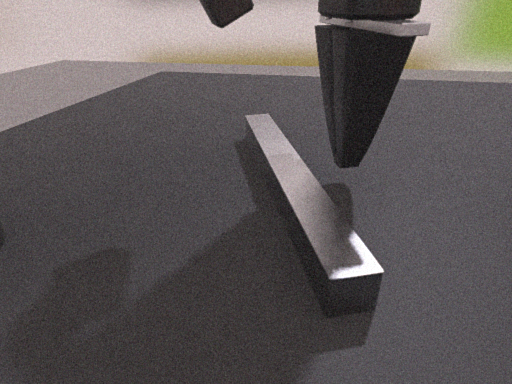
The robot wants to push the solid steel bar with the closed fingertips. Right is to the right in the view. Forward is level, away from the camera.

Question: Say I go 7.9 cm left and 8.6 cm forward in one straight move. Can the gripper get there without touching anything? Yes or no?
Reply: No
